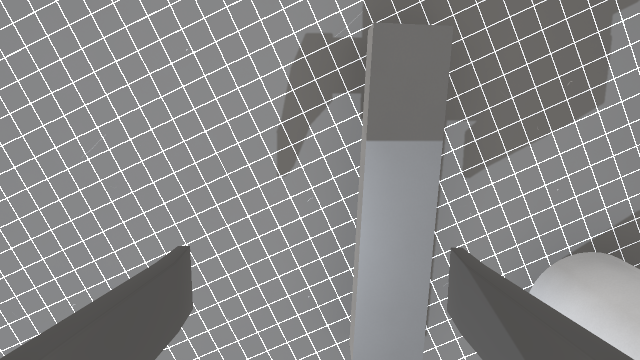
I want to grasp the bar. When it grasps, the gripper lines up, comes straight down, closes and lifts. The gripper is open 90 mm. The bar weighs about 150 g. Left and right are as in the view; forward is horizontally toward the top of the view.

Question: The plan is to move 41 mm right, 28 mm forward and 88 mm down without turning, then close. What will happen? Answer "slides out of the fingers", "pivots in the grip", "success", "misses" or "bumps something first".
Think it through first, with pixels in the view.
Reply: Open fingertips: (312, 162) and (482, 163)
Their height above the table: 9 mm
Way in: clear.
The fingers overlap it by 16 mm from their tips.
Width at the pads: 37 mm
Once gripped, the pads press on it head-on.
Weight: about 150 g
Center of mass: (395, 202), 21 mm horizontally from the middle of where it's gripped
The pads can hold that.
Answer: success

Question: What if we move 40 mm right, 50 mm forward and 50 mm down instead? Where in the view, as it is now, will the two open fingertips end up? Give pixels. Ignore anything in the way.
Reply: (309, 125) and (514, 126)

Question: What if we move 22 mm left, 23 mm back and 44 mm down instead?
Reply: (173, 288) and (371, 289)

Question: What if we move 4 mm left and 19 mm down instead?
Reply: (194, 259) and (424, 260)

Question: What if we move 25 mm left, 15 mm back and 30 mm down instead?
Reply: (155, 283) and (368, 284)

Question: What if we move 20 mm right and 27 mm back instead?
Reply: (250, 347) and (499, 349)

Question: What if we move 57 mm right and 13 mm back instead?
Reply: (353, 312) and (607, 313)

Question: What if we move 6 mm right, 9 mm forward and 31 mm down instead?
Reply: (224, 227) and (442, 228)
